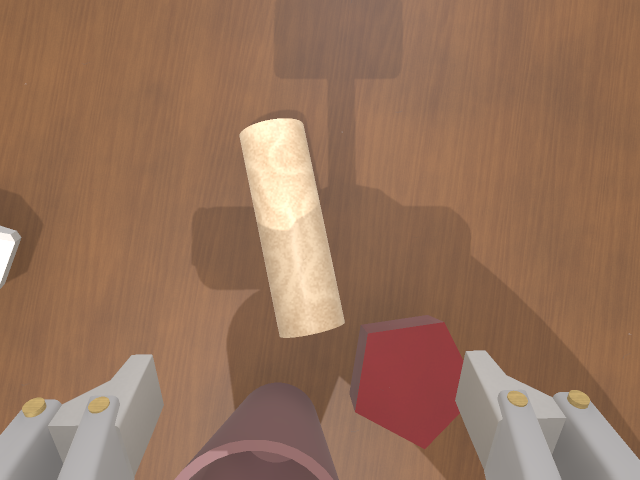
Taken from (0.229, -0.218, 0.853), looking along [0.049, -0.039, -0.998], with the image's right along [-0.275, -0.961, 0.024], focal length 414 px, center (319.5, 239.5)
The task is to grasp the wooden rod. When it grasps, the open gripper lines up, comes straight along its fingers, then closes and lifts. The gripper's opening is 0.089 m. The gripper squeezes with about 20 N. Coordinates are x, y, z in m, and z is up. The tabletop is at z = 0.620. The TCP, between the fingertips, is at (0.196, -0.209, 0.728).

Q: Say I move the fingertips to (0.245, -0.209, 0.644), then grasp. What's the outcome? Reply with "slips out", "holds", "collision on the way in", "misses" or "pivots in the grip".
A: holds

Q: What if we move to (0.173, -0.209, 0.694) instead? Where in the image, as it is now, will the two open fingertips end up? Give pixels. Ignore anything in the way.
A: (208, 417) and (445, 413)
